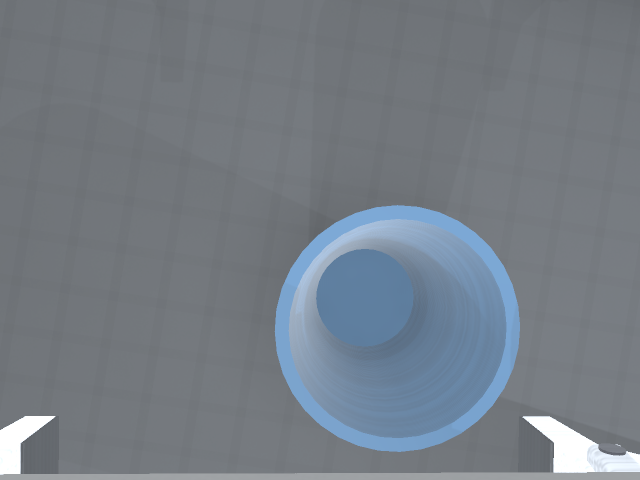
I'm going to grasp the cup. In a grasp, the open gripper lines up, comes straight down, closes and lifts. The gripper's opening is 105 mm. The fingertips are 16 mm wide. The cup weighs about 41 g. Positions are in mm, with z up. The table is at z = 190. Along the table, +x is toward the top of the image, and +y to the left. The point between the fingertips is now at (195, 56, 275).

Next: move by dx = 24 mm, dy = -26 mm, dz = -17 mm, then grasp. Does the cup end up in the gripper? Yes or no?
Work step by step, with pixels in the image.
Open fingertips: (188, 329) and (587, 332)
Their height above the table: 68 mm
Way in: clear.
The fingers overlap it by 4 mm from their tips.
Width at the pads: 61 mm
Once gripped, the pads press on it head-on.
Weight: about 41 g
Center of mass: (376, 308), 2 mm horizontally from the middle of where it's gripped
The pads can hold that.
Answer: Yes

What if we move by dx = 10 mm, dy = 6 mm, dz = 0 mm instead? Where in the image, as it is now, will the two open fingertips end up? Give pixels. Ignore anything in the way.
(32, 407) and (494, 407)

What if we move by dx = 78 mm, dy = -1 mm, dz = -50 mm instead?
(130, 139) and (459, 147)

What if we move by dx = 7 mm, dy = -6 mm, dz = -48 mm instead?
(145, 368) and (477, 370)

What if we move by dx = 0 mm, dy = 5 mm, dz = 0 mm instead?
(36, 451) and (497, 450)
